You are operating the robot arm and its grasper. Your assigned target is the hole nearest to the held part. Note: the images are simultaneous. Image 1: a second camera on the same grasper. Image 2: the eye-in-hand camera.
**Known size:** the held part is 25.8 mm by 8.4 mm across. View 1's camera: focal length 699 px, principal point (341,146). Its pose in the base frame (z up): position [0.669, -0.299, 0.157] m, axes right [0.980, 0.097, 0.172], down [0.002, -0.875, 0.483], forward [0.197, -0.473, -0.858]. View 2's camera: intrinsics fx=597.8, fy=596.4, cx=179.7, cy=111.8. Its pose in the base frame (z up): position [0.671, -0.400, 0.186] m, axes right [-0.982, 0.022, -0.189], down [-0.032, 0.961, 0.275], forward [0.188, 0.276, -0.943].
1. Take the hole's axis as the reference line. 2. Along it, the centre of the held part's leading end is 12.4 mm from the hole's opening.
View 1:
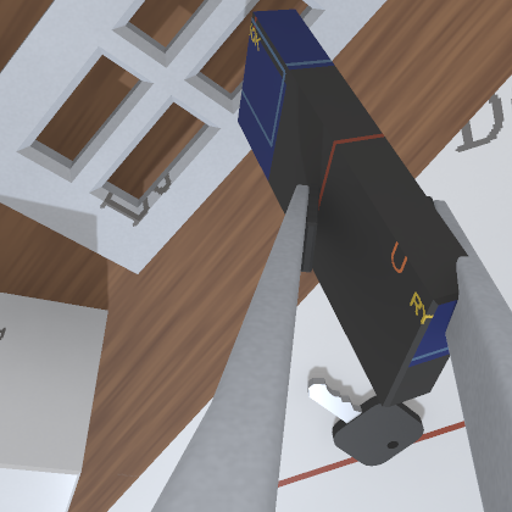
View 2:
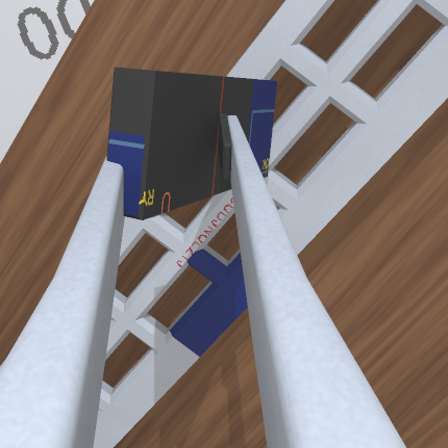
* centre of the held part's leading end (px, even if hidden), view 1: (264,65)
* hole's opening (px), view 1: (254,45)
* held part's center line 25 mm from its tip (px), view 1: (314,150)
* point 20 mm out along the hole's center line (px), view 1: (261,84)
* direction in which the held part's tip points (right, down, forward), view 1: [-0.42, -0.66, 0.63]
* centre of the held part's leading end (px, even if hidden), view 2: (258,127)
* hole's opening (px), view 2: (265,112)
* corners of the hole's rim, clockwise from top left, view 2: (281,66), (308,87), (249,156), (224,137)
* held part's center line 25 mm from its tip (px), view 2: (221,131)
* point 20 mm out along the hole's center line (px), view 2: (260,134)
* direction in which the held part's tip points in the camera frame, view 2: [0.46, -0.02, 0.89]
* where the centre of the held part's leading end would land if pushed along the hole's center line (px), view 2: (261,114)
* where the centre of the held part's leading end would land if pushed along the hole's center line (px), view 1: (259,43)

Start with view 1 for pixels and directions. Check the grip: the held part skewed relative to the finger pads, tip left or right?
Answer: left

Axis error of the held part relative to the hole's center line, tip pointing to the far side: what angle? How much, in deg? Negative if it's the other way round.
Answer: -17

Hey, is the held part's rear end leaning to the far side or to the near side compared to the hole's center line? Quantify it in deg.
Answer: 17 degrees to the far side

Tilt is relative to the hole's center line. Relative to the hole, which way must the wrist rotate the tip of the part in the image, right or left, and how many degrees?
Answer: Right, 13 degrees

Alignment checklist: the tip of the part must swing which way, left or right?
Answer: right

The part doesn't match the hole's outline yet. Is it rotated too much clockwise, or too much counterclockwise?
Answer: It's rotated too much counterclockwise.

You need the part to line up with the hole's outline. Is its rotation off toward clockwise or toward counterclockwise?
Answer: It's off toward counterclockwise.

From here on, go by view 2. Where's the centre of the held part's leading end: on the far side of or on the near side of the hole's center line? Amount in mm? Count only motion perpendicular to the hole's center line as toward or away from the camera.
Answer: 0.7 mm to the far side

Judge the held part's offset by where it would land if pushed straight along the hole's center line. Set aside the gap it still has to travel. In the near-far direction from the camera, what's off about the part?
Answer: It's too far from the camera.
